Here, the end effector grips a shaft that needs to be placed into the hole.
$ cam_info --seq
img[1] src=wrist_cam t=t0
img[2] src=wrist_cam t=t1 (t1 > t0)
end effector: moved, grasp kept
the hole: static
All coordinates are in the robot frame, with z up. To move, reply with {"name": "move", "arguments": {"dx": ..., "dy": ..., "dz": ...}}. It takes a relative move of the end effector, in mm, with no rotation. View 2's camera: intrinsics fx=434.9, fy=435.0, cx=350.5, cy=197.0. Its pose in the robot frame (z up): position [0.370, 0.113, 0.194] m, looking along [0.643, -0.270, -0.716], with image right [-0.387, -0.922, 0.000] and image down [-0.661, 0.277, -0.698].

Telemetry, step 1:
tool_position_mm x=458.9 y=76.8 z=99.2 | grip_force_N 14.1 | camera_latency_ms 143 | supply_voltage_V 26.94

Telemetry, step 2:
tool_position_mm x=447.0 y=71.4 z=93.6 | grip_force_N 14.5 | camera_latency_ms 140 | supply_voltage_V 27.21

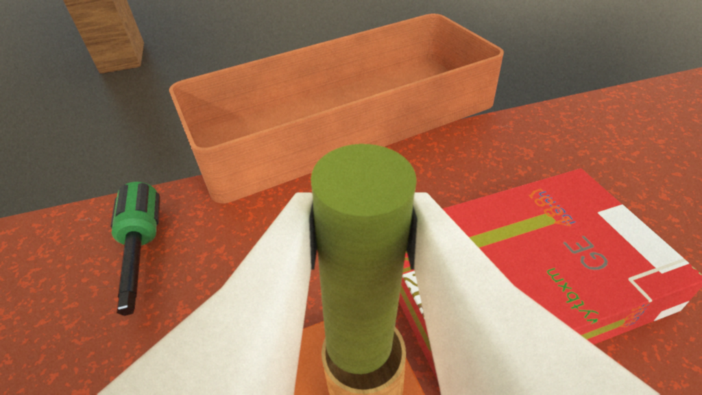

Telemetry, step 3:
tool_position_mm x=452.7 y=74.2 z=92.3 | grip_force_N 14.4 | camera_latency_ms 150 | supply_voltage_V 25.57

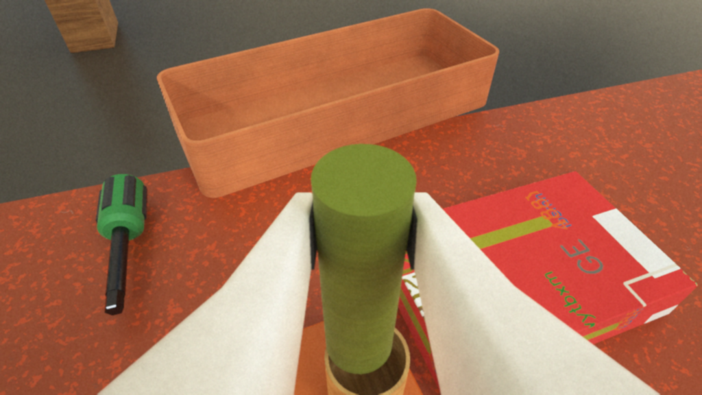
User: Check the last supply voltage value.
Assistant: 25.57 V
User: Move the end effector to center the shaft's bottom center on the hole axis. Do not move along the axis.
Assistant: {"name": "move", "arguments": {"dx": -6.6, "dy": -0.7, "dz": 0.0}}
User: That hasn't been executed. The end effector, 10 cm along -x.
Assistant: {"name": "move", "arguments": {"dx": -100.0, "dy": 0.0, "dz": 0.0}}
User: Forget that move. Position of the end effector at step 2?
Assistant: x=447.0 y=71.4 z=93.6
